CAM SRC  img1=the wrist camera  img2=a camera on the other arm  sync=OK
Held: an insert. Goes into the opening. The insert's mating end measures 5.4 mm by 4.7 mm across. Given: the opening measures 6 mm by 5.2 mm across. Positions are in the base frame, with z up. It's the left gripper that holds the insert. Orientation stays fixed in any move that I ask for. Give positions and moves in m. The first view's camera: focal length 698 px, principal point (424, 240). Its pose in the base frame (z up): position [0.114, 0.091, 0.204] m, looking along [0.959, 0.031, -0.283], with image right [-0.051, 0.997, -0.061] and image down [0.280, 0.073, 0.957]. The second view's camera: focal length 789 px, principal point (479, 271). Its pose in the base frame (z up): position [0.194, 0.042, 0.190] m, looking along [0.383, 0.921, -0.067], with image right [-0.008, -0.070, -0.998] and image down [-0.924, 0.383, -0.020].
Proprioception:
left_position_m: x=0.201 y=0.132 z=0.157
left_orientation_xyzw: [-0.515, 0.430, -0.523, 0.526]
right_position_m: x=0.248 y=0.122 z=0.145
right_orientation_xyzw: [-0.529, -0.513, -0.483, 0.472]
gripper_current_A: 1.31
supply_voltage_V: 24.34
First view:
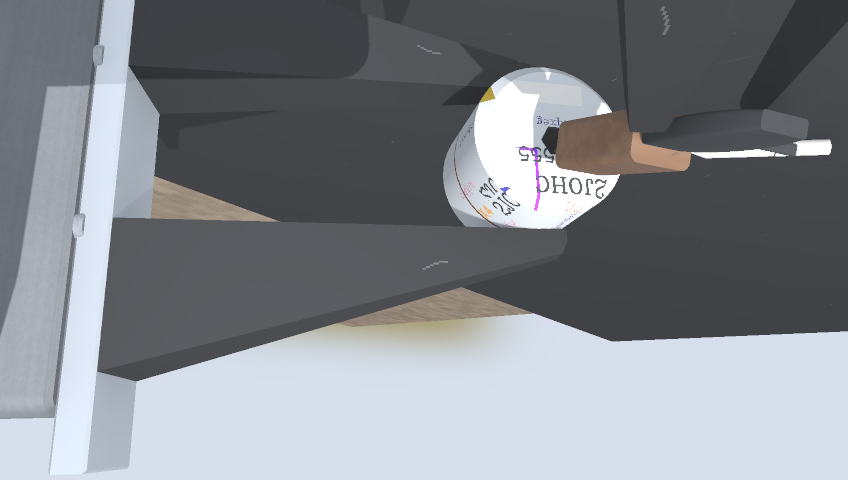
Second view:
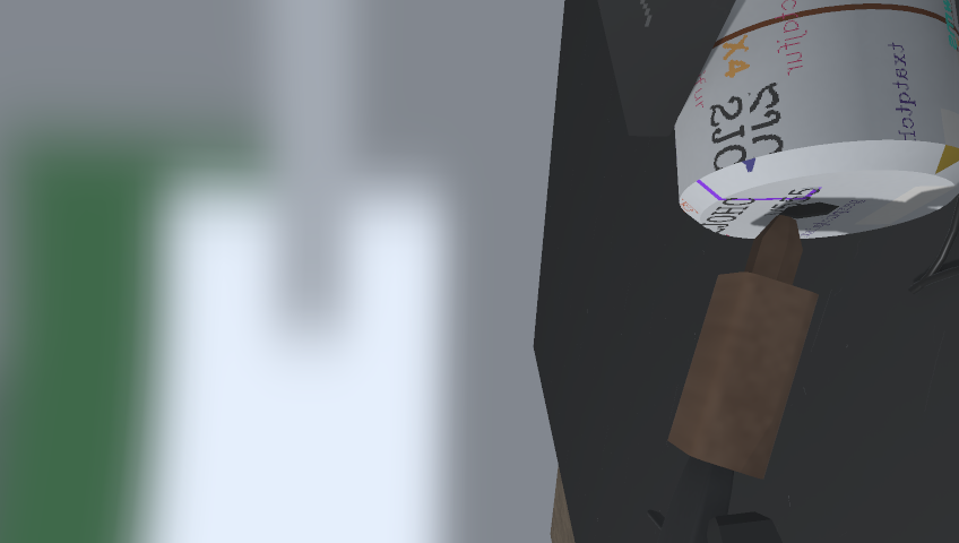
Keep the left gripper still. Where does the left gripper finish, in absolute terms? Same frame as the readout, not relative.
x=0.201 y=0.132 z=0.157

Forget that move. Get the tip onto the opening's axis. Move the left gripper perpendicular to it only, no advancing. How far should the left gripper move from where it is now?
x=0.000 y=0.000 z=-0.003
